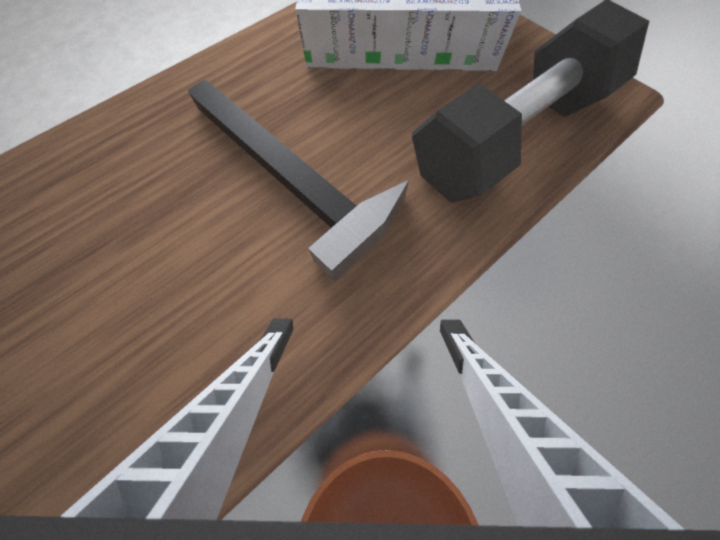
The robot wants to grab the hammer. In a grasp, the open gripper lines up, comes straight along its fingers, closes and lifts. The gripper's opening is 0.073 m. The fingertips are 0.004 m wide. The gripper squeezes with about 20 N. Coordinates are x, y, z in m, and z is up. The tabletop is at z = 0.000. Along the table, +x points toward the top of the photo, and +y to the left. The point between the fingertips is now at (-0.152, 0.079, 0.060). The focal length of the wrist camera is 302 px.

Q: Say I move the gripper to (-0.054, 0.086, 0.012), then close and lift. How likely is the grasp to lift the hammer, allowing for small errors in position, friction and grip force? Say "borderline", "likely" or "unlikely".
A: borderline

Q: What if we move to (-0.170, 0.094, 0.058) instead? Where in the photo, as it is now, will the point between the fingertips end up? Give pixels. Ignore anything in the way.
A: (336, 364)

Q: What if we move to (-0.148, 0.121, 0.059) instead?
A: (284, 318)

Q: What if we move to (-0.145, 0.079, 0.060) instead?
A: (366, 312)

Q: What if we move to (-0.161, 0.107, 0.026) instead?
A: (320, 352)
